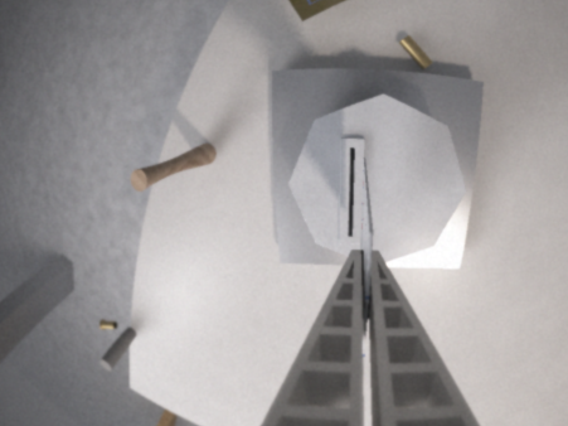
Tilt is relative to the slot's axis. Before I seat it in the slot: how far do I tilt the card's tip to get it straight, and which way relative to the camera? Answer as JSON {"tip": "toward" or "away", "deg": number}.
{"tip": "away", "deg": 3}
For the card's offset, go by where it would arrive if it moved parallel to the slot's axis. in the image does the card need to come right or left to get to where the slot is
left
